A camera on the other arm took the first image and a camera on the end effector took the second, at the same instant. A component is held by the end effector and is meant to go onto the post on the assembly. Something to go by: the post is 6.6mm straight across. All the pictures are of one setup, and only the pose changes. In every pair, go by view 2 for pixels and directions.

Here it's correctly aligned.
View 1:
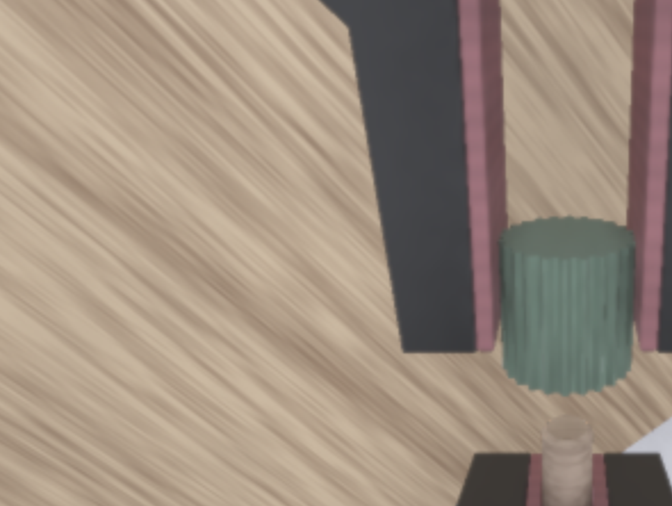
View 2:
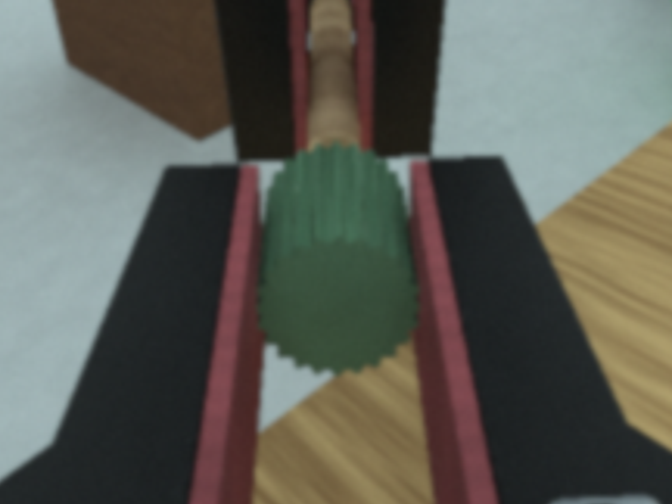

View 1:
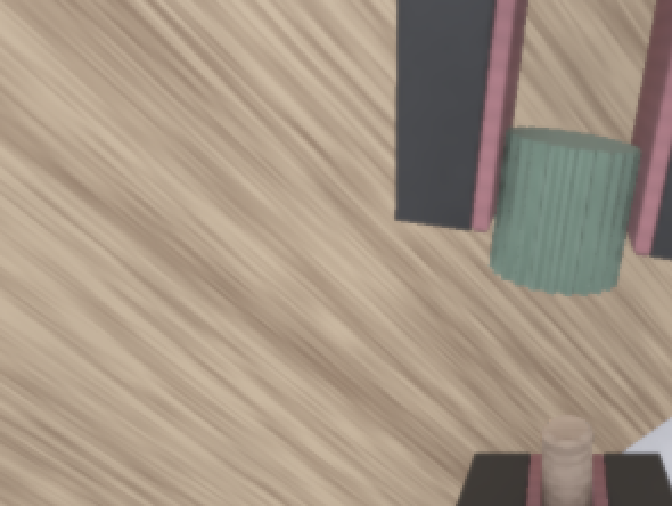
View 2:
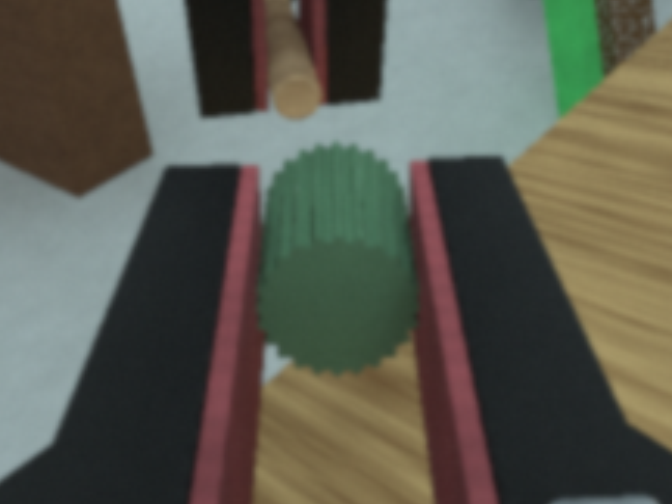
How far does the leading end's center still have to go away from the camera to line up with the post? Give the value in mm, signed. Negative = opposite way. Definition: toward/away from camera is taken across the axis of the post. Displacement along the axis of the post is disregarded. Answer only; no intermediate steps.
-3.6

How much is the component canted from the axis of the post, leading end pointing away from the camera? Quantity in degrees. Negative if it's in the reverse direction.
-0.6

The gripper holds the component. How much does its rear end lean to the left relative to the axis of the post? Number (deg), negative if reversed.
9.0
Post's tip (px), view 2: (297, 99)

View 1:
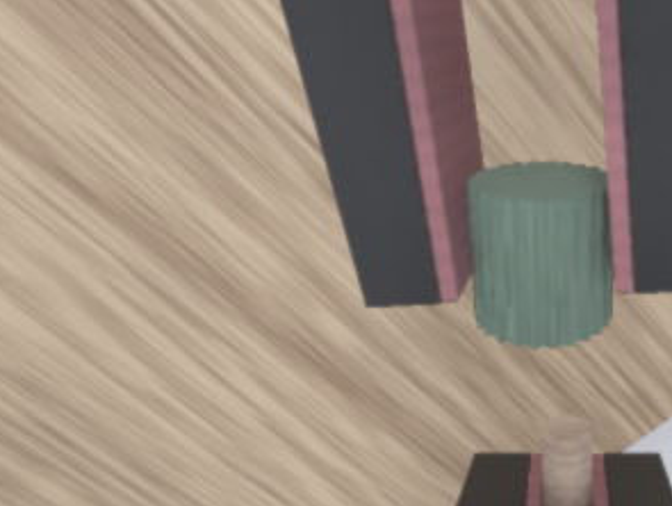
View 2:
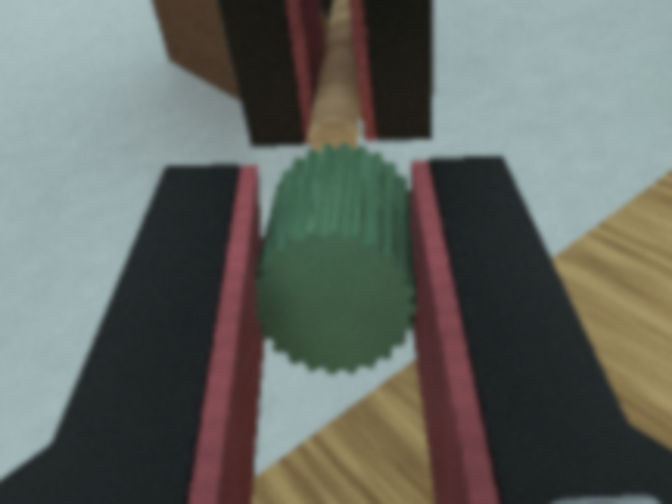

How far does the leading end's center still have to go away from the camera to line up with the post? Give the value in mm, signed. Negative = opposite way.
2.5

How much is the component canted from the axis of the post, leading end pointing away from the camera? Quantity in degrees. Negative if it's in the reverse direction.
2.5

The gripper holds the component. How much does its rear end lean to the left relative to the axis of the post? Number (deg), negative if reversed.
0.4
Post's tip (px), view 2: (332, 140)

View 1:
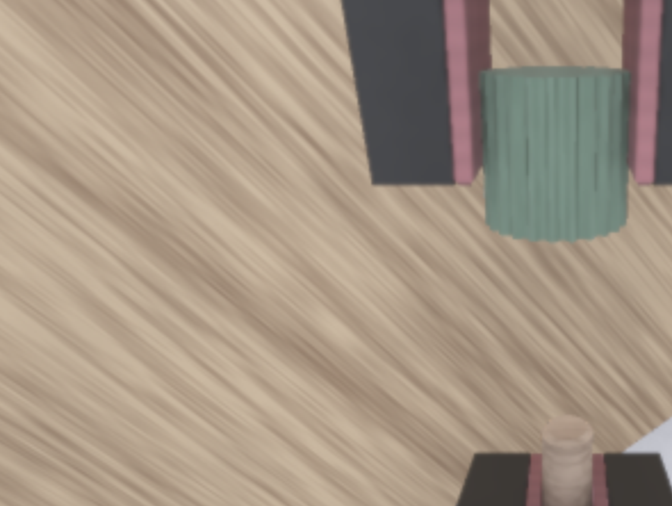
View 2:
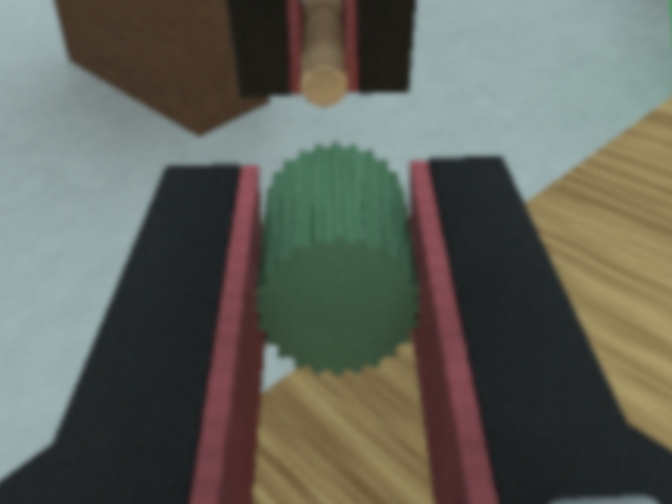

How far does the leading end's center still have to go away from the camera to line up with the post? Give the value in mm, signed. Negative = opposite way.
0.3

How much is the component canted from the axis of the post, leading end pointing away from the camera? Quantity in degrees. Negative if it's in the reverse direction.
0.0

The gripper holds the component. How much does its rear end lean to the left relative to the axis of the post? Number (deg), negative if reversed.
-0.1
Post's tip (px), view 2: (323, 88)

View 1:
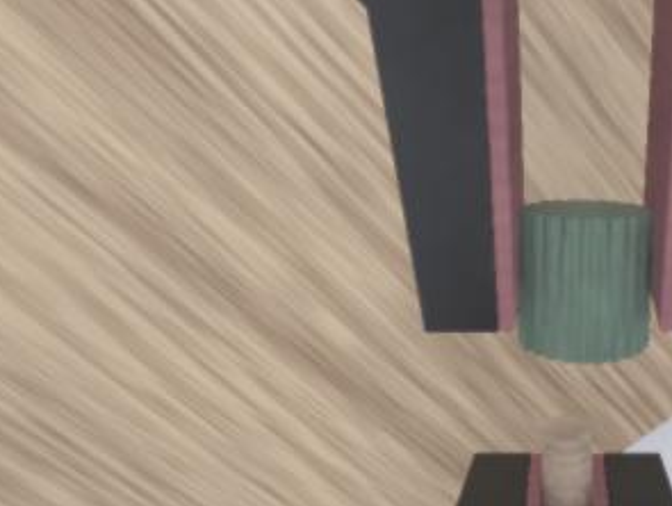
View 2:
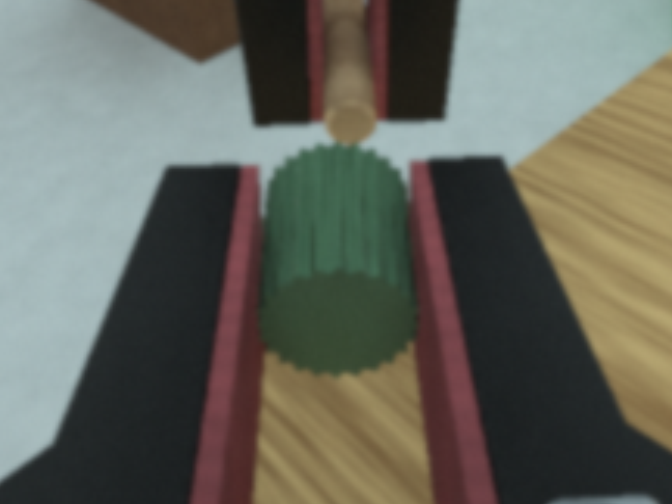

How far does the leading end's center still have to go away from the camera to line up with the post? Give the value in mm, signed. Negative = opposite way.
-0.5

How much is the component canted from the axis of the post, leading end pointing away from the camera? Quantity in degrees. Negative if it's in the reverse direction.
-7.4

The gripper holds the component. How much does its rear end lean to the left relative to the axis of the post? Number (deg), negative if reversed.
1.1
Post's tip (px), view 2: (350, 125)

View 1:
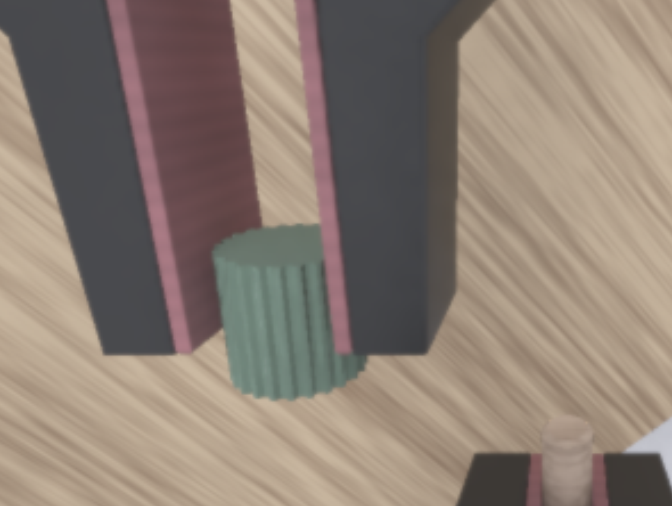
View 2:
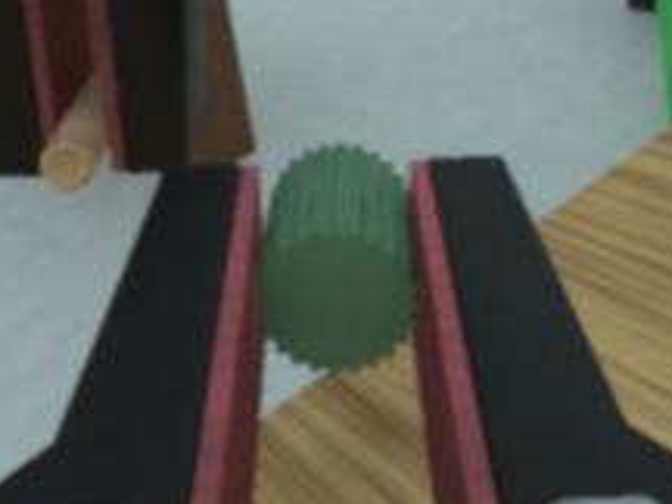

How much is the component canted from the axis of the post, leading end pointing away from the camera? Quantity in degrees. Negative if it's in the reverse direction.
-1.1

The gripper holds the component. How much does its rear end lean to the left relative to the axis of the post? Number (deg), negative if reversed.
2.8
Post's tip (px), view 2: (65, 169)
